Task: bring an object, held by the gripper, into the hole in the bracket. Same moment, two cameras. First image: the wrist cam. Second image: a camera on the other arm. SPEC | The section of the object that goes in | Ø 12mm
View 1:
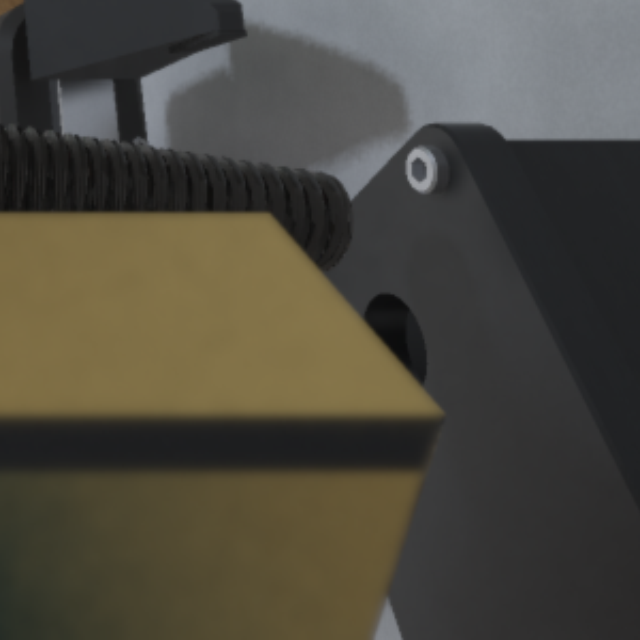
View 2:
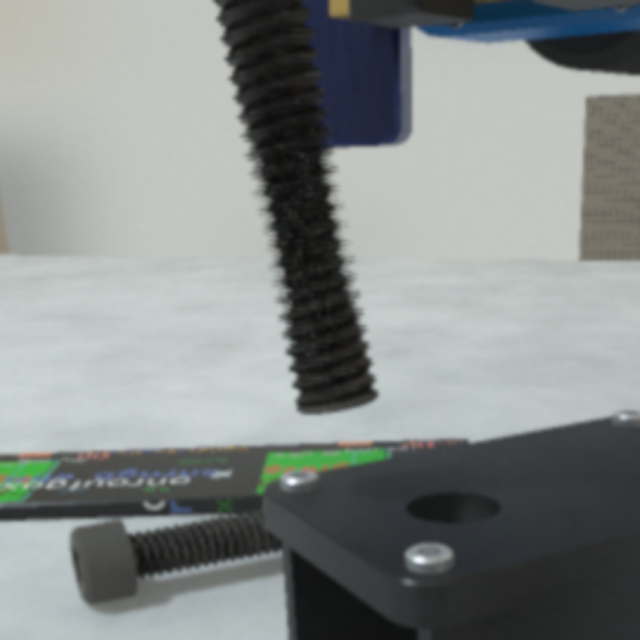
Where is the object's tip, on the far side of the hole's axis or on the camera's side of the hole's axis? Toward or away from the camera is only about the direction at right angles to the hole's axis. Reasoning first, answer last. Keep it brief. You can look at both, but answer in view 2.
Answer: View 2: leading end at (338, 405), hole at (453, 507)
View 1: leading end at (324, 223), hole at (393, 345)
Let g be the gap along the axis, d the offset away from view 2's camera, and s the offset to the right in view 2
s ≈ -15.2 mm
In view 2 it looks 14.1 mm out along the axis: 0.94 g + 0.33 d + 0.02 s = 14.1
In view 1 it looks 4.7 mm out along the axis: 0.86 g - 0.51 d + 0.08 s = 4.7
Solving: g = 12.2 mm, d = 8.9 mm
Answer: far side
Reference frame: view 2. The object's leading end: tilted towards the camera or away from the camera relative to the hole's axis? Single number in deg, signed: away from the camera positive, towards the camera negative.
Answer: -3
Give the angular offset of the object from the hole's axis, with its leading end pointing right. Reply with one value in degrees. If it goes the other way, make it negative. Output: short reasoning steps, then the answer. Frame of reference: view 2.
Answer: Leading end at (338, 405)
30 mm back along its center line: (294, 176)
If it were straight, that would be at (328, 171)
The difference has a component of 34.7 px left
At about 7.83 px/mm, that's 34.7 / 7.83 = 4.4 mm
Its tail end leans asin(4.4 / 30) = 8° that way, so its leading end points right
Answer: 8
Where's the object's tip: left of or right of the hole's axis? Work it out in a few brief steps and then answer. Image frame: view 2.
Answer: Leading end at (338, 405), hole at (453, 507)
Gap along the axis ≈ 12.2 mm
Pushed straight in, it lands at (342, 489)
Its miss has a component of 110.6 px left
Scale that way ≈ 7.28 px/mm
Offset = 110.6 / 7.28 = 15.2 mm
Answer: left
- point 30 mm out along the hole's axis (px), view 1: (149, 345)
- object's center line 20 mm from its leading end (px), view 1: (157, 197)
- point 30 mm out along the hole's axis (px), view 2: (452, 275)
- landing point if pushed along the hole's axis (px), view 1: (428, 223)
